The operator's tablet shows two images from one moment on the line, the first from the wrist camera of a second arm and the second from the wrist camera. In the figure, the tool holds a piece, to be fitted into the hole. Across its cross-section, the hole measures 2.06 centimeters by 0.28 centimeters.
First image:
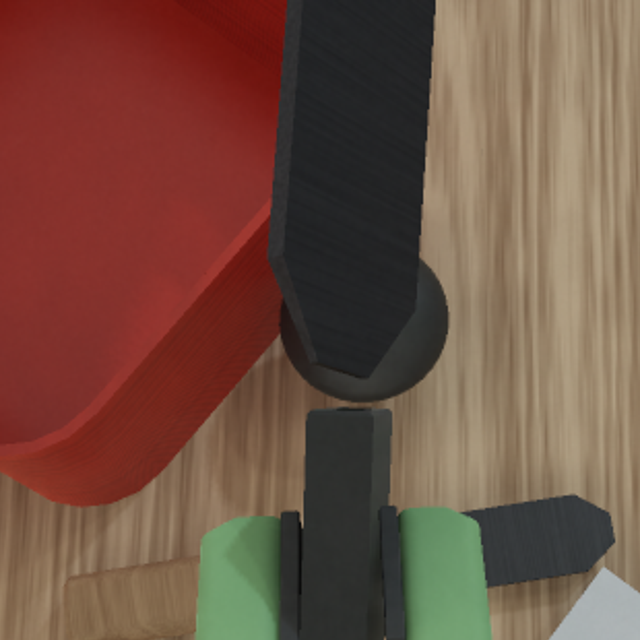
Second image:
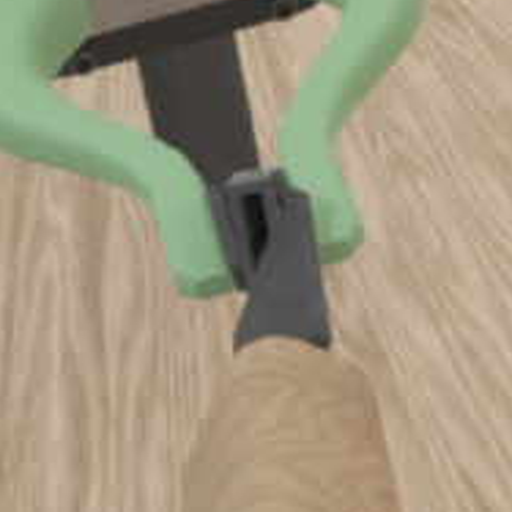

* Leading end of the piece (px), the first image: [340, 370]
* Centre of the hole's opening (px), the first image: [353, 409]
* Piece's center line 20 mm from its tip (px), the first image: [355, 160]
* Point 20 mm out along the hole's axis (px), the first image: [360, 194]
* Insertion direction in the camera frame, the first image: [-0.04, 1.00, 0.08]
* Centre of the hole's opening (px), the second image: [266, 275]
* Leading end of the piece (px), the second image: [269, 248]
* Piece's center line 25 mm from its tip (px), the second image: [272, 308]
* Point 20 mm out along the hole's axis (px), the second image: [265, 291]
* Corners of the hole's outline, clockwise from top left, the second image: [239, 195], [261, 191], [293, 353], [271, 357]
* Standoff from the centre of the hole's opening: 3 mm
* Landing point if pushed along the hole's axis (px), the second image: [269, 246]
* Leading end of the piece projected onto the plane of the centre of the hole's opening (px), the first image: [338, 409]

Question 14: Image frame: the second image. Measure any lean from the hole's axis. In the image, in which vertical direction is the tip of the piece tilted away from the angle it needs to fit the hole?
Up

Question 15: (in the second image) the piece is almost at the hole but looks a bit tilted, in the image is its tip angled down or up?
its tip is angled up.

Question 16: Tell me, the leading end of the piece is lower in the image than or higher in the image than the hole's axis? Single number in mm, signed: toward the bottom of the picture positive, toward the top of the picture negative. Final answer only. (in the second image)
-4

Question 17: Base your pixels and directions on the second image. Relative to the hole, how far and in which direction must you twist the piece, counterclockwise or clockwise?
Twist it 33.1° counterclockwise.

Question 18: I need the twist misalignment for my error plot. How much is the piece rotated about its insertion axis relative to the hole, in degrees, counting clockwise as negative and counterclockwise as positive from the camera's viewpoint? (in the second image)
-33.1°

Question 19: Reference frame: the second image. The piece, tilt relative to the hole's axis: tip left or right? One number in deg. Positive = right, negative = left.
-0.8

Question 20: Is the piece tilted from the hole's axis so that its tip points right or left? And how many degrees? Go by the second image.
0.8 degrees left
